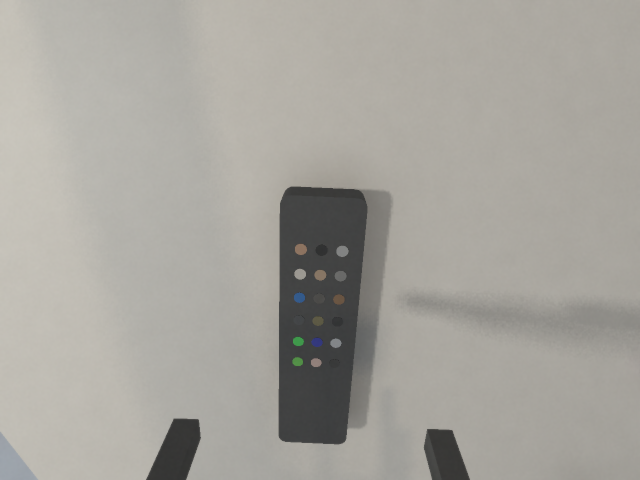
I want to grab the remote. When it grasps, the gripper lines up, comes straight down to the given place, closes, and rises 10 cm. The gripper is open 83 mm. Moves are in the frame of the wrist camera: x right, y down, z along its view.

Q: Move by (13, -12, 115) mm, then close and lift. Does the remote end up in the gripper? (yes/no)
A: yes

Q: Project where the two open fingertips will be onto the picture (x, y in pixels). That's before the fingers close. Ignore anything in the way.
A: (273, 326) and (398, 331)

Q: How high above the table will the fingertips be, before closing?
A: 9 mm
